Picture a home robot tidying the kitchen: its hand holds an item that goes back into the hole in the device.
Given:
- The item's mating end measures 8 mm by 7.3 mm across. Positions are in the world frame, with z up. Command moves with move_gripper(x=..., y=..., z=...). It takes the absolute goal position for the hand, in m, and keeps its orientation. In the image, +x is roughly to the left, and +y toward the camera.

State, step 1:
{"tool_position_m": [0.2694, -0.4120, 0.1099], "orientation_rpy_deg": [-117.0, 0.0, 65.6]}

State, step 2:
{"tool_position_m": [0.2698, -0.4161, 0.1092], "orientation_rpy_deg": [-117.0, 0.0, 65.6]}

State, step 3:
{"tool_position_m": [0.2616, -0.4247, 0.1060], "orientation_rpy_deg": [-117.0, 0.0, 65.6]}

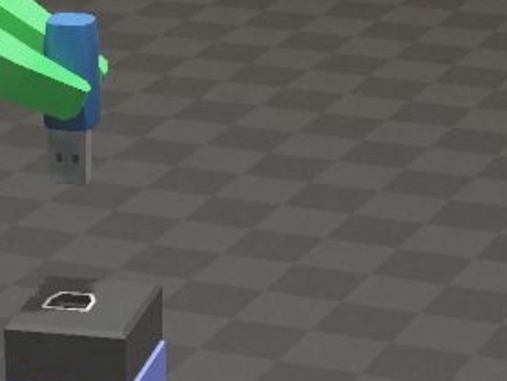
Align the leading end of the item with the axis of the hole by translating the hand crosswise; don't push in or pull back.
move_gripper(x=0.2626, y=-0.4253, z=0.1060)
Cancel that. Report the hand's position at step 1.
[0.2694, -0.4120, 0.1099]
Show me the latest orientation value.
[-117.0, 0.0, 65.6]
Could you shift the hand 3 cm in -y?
move_gripper(x=0.2616, y=-0.4547, z=0.1060)
